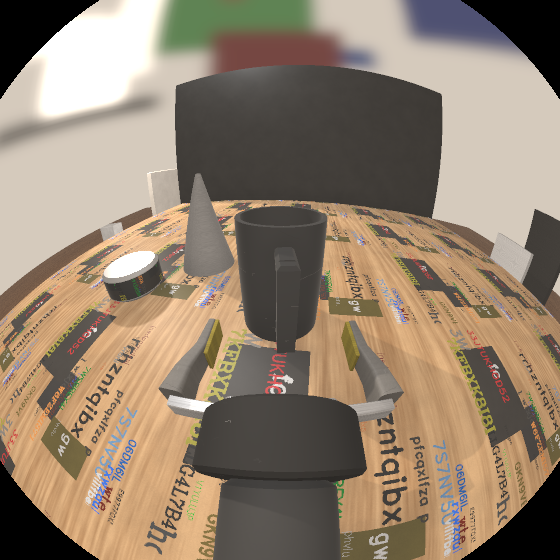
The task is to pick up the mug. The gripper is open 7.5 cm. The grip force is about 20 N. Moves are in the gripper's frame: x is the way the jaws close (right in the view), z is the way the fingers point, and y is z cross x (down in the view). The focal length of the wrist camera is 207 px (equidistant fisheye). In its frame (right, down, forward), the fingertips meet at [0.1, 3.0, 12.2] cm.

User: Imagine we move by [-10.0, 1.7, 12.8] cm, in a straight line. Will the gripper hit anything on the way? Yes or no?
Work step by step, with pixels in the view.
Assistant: Path of the gripper's tip: [282, 330] to [201, 260]
Height above the table: 4.3 cm to 2.6 cm
After 4.0 cm, a finger hits the mug at [299, 310].
Answer: Yes
